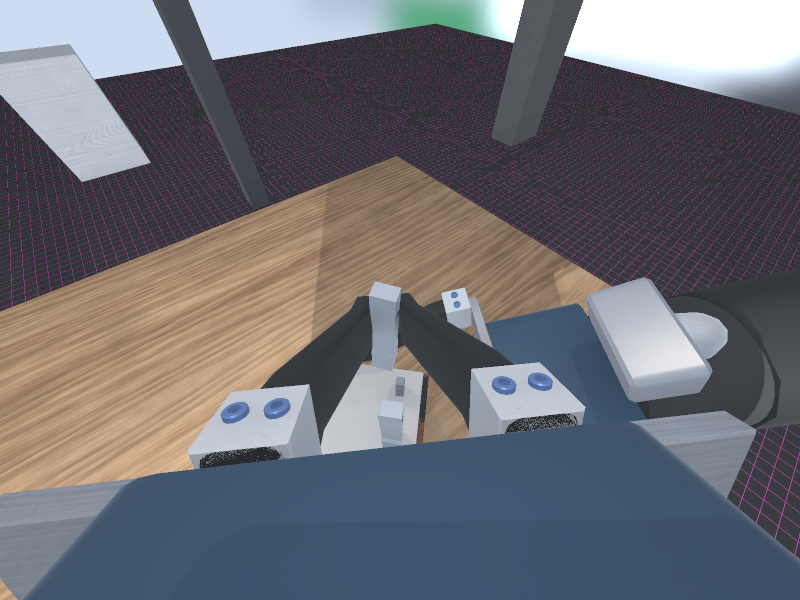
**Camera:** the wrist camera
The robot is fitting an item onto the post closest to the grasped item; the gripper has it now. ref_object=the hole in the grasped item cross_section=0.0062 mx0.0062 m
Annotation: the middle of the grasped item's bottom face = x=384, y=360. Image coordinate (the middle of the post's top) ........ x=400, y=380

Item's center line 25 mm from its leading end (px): x=385, y=340
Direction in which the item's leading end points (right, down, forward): [-0.06, 0.59, 0.81]
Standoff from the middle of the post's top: 29.4 mm
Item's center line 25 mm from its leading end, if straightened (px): x=383, y=339
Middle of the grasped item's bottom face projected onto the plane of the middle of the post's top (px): x=386, y=378

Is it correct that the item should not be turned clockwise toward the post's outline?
Yes

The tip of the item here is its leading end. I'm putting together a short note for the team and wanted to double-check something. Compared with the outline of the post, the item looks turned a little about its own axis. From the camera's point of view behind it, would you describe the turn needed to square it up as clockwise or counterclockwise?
Counterclockwise

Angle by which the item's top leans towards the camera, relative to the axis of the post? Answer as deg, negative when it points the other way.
1.4

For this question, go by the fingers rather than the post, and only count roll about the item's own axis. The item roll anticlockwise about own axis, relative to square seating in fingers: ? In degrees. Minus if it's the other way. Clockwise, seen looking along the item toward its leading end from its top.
-21.3

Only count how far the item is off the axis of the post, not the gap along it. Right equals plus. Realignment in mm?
9.2 mm

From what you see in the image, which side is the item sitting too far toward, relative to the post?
The left

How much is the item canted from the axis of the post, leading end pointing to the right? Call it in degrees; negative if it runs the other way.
-2.2

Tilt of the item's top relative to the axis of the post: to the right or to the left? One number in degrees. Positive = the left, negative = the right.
-2.2

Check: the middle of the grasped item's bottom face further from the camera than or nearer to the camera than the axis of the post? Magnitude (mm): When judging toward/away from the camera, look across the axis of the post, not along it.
Further, 1.9 mm
